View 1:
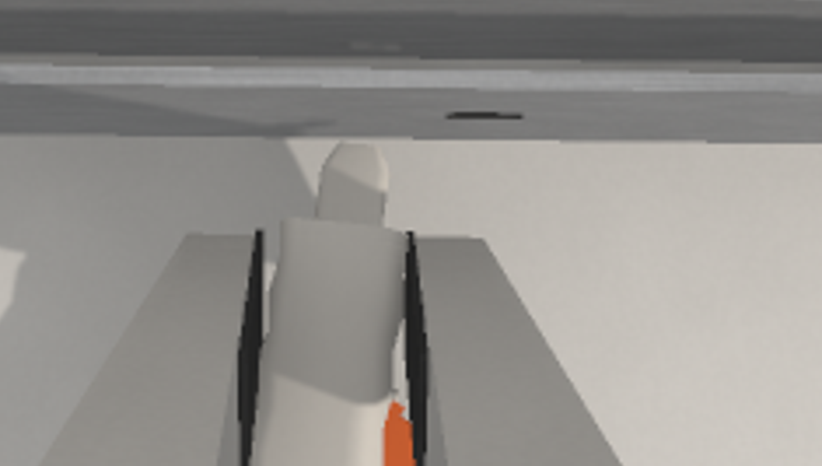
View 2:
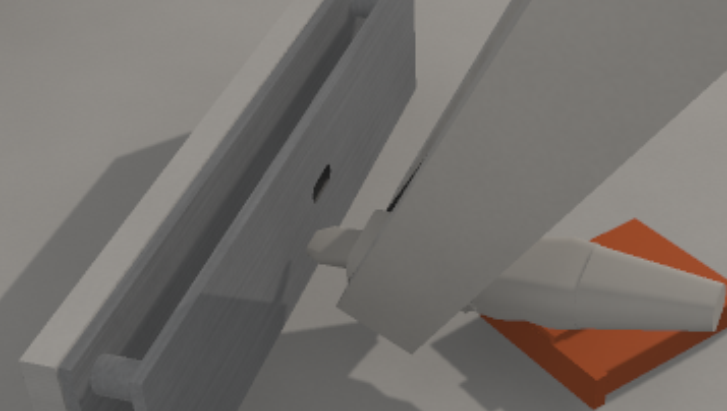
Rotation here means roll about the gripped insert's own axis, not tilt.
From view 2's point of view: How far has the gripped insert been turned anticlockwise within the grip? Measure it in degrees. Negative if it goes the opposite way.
9

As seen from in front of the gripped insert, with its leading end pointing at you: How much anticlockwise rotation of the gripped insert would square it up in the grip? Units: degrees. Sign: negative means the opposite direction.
9

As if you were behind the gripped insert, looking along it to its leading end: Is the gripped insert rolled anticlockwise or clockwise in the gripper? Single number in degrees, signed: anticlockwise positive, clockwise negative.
9
